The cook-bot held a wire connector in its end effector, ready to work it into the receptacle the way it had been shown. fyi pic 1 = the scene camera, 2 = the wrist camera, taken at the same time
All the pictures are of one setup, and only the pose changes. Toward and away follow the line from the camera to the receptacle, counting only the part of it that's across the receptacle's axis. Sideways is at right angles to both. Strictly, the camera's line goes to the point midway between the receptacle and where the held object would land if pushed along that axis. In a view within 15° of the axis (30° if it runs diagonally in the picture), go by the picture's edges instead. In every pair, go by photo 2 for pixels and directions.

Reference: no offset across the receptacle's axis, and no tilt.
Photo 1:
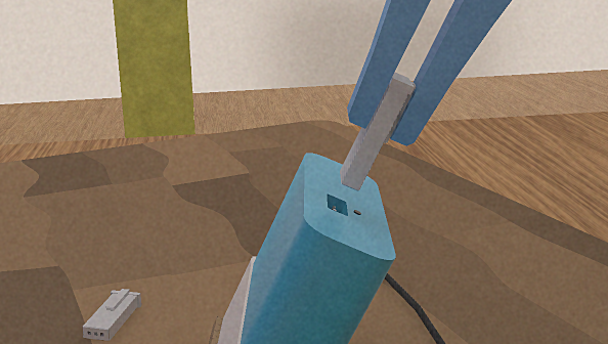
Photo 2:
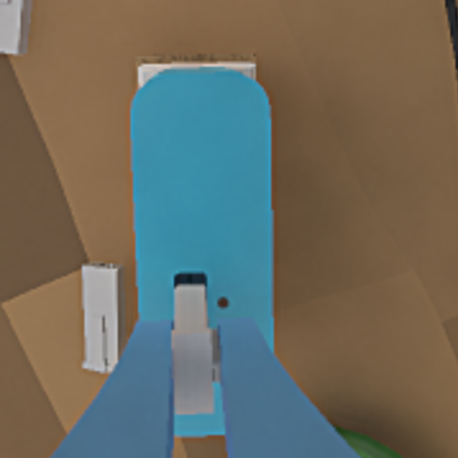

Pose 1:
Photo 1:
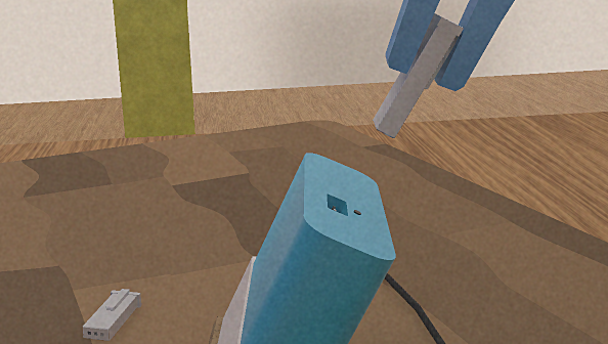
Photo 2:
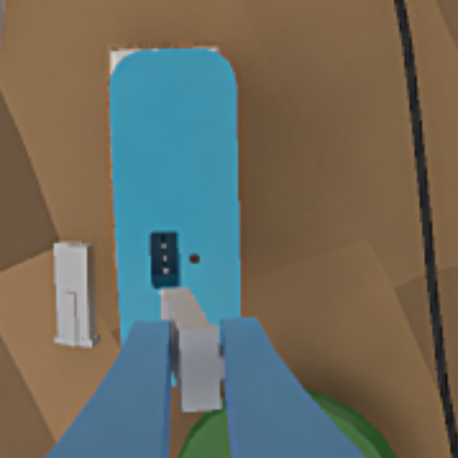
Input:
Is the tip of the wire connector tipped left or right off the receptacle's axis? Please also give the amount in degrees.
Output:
left, 4°
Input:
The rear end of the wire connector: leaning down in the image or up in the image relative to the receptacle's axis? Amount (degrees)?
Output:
up, 1°
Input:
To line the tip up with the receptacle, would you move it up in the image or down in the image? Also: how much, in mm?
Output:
up, 4.9 mm
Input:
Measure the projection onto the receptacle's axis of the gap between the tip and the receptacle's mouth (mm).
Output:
23.8 mm

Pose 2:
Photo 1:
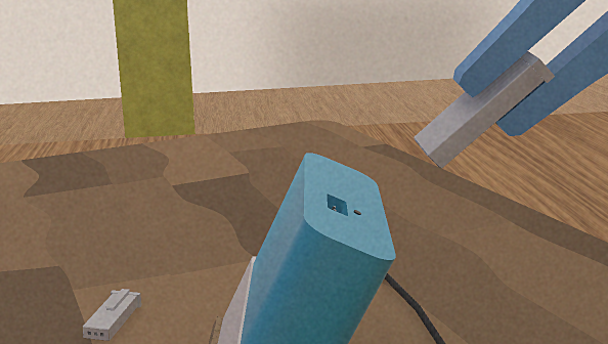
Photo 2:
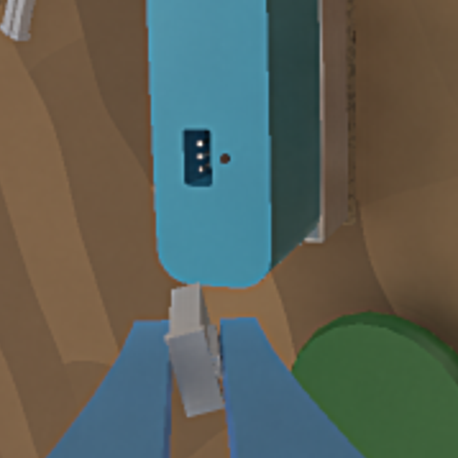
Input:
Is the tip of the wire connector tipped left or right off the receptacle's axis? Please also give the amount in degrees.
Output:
left, 22°
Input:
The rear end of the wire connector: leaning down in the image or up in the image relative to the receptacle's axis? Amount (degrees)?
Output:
up, 3°
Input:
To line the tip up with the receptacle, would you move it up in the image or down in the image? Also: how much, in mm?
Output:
up, 22.1 mm
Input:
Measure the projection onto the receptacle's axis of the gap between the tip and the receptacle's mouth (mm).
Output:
26.0 mm

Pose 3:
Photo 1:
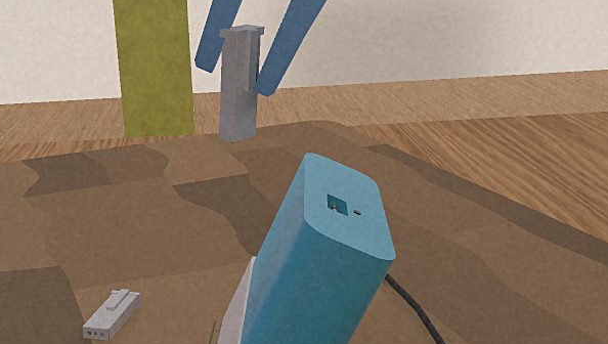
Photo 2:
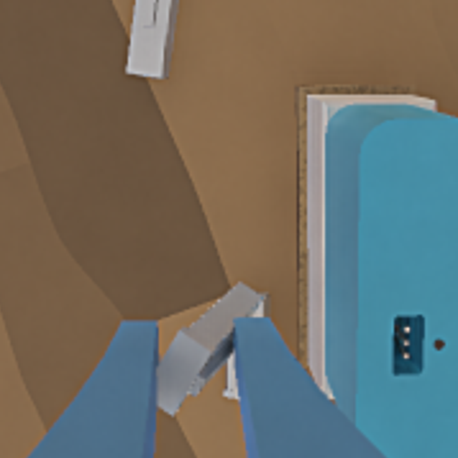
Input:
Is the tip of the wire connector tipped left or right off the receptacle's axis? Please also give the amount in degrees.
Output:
right, 19°
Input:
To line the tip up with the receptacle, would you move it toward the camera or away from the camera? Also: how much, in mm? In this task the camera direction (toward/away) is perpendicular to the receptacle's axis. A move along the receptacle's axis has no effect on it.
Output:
away, 20.3 mm
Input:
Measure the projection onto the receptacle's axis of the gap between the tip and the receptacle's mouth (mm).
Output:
3.9 mm

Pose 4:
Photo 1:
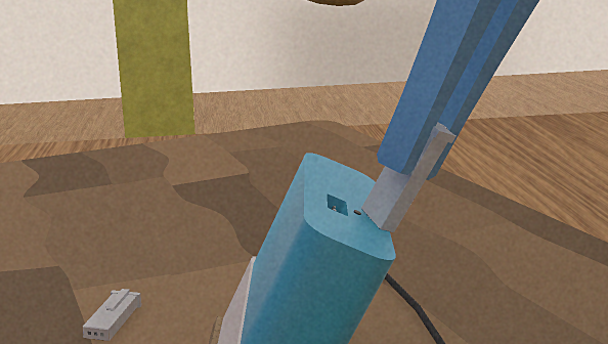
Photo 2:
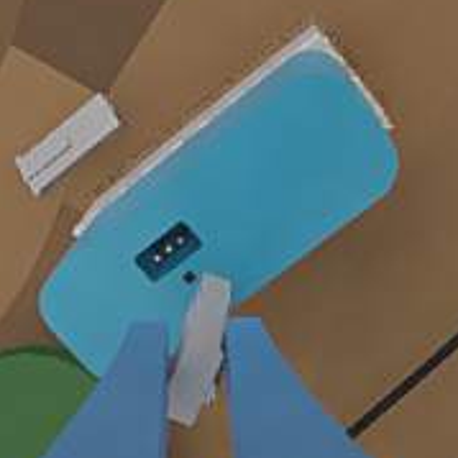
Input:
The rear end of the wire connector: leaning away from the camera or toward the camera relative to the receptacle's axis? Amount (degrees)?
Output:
away, 2°
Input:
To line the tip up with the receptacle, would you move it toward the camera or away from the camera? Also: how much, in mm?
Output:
toward, 6.4 mm
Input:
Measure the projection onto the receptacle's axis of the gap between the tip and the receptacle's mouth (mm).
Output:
0.4 mm

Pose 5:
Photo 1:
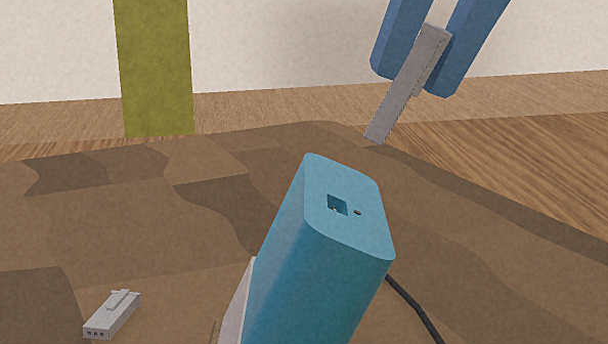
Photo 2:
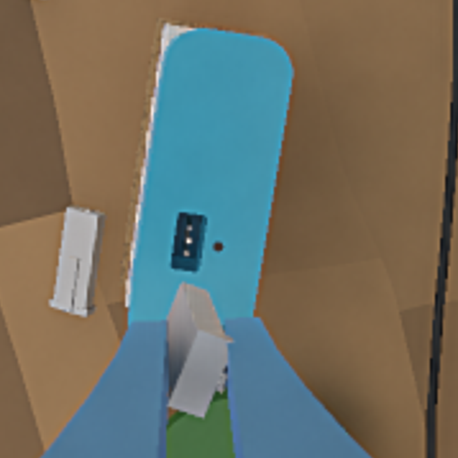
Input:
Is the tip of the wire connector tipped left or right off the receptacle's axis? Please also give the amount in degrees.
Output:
left, 3°
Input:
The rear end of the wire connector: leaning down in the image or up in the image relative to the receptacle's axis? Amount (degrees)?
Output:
0°
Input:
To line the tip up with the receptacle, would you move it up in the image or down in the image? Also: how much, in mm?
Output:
up, 7.6 mm
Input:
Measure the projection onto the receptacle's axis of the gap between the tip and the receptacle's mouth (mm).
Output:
21.6 mm
